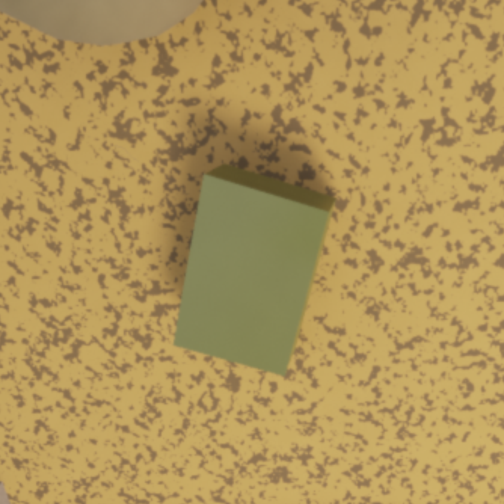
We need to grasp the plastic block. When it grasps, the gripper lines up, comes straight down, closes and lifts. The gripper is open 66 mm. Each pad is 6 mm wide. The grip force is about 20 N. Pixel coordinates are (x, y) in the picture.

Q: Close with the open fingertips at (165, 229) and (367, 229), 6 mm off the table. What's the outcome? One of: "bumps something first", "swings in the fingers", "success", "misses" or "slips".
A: success
